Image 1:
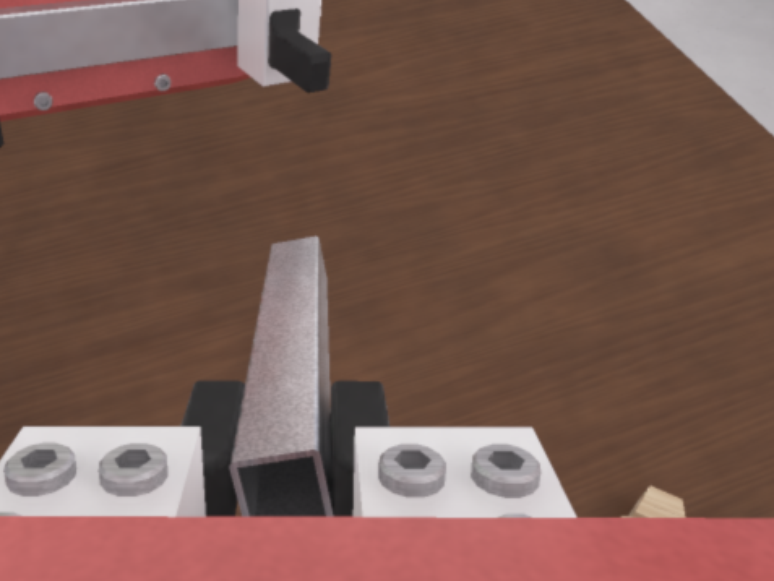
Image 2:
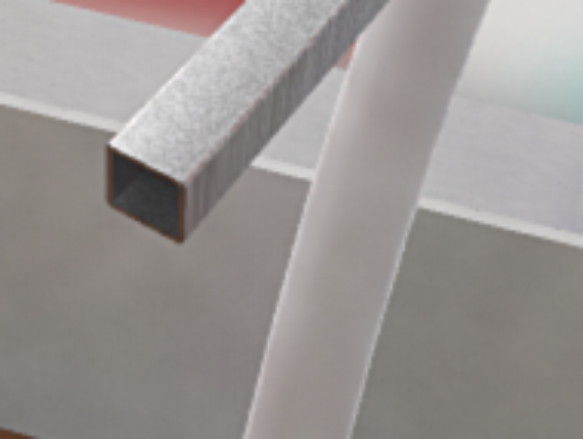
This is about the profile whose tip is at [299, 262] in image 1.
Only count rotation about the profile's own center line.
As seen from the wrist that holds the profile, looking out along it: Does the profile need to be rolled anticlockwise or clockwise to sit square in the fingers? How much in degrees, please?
11° clockwise
